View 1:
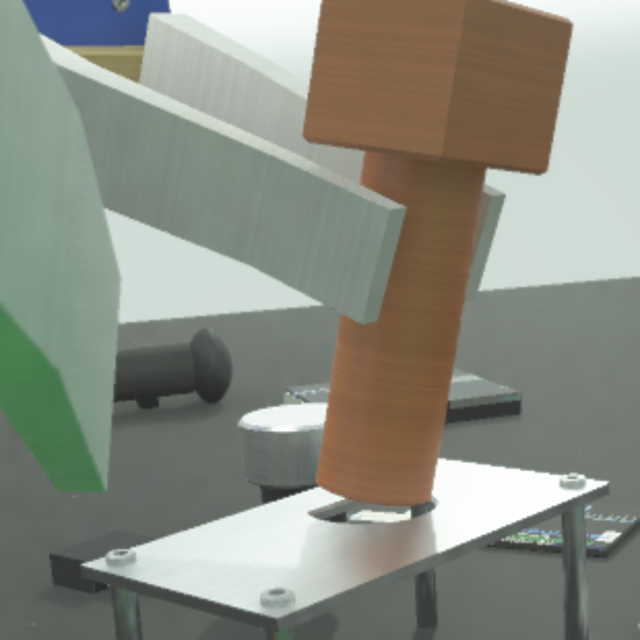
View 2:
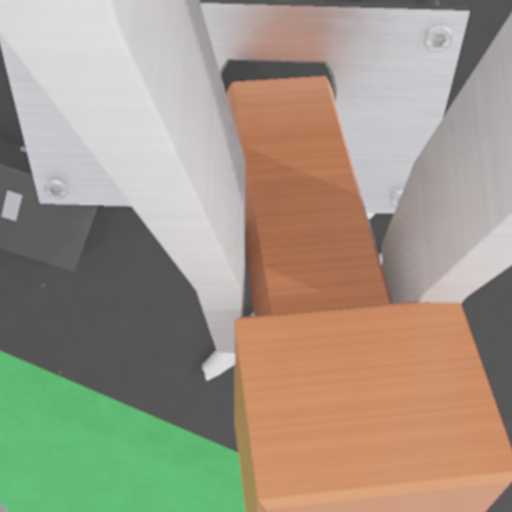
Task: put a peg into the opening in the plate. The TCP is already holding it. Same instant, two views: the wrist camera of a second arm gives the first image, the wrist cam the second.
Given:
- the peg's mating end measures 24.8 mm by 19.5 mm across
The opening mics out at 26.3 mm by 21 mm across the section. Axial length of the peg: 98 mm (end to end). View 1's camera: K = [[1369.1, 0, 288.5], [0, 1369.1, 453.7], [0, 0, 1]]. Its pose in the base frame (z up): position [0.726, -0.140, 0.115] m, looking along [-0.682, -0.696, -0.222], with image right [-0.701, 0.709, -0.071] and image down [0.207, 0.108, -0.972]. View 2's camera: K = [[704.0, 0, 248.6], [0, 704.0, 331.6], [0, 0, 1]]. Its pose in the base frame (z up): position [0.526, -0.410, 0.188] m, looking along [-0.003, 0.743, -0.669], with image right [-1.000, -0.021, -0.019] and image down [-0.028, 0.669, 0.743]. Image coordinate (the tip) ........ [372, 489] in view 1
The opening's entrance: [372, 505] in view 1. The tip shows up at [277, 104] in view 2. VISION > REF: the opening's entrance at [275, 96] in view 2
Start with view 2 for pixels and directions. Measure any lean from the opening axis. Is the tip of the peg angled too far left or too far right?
Too far left
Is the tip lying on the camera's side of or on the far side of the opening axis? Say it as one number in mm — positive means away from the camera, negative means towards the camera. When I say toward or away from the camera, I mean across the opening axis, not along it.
0
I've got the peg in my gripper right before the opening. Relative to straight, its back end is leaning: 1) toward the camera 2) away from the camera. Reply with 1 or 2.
2
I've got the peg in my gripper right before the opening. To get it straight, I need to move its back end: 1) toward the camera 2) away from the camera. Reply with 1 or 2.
1
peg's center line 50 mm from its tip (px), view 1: [410, 250]
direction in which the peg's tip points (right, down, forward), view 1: [-0.14, 0.96, 0.23]
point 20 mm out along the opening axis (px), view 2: [276, 146]
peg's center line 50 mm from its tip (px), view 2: [315, 280]
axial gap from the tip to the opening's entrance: 3 mm
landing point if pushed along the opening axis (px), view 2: [277, 96]
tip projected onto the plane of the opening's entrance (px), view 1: [373, 504]
